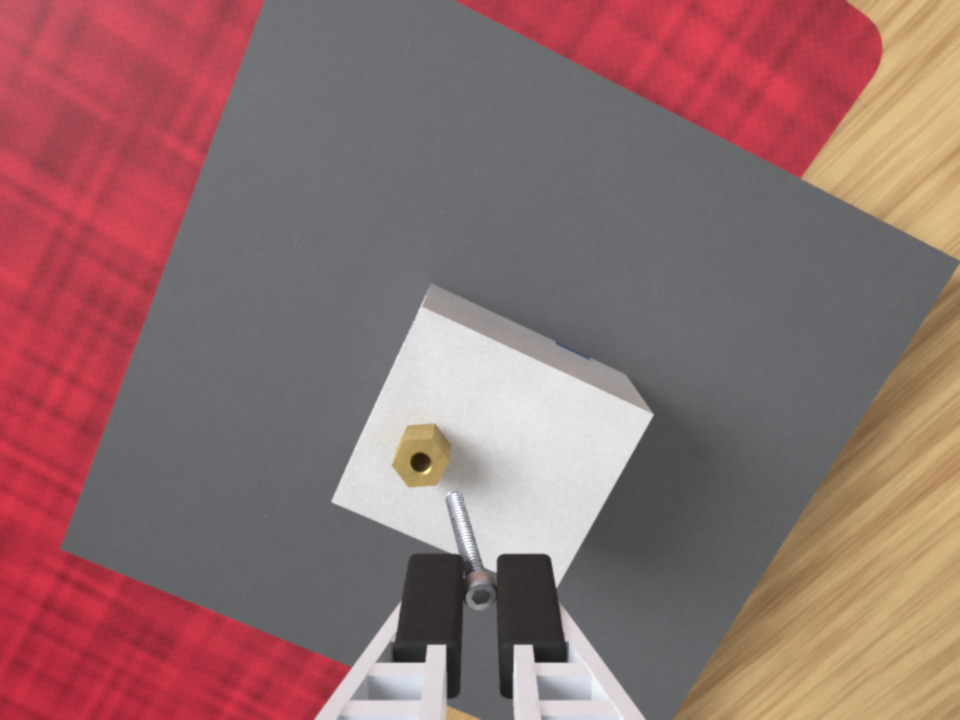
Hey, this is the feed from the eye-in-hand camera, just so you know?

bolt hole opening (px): [420, 463]
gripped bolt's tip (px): [454, 497]
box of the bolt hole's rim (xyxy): [409, 453, 430, 473]
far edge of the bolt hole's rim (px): [418, 473]
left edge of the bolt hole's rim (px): [409, 461]
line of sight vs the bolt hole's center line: 22°
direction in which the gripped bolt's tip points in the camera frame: [-0.17, -0.35, 0.92]
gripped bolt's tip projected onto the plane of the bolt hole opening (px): [458, 442]
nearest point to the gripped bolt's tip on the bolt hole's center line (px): [408, 522]
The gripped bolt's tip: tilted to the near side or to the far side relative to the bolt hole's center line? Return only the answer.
near side
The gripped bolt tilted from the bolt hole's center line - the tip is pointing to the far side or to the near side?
near side
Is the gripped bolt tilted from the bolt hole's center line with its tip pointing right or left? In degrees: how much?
left, 11°
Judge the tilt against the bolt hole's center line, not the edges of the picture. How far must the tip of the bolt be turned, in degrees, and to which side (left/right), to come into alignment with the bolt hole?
11 degrees, right
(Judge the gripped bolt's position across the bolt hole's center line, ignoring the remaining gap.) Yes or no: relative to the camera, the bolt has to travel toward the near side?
No
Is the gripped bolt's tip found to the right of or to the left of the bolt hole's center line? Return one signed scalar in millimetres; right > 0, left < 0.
6.8
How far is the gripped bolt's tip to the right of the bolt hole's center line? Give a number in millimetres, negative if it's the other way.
6.8
